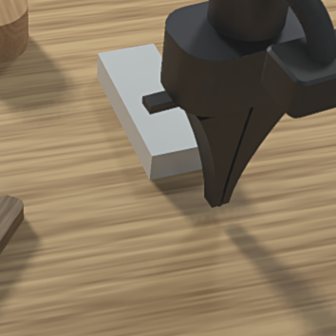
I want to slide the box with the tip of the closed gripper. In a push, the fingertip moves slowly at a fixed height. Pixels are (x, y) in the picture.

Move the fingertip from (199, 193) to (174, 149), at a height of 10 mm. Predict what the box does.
It slides along with almost no turn.

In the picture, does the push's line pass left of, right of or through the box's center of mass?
Through it

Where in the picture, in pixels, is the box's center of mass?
(151, 107)

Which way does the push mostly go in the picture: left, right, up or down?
up
